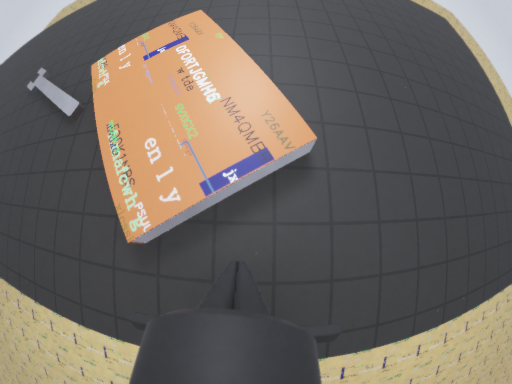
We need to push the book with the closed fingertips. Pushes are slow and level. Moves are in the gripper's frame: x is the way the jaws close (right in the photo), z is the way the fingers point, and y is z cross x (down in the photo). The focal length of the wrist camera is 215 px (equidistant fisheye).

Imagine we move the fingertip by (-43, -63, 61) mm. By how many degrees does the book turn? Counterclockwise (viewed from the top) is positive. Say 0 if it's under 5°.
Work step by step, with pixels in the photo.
The push goes from (238, 263) to (184, 131).
In the photo, it goes mostly up.
The center of mass is at (170, 90).
The push's line passes through the center of mass.
Pushing up, through the center of mass, slides it with almost no turn.
Answer: 0
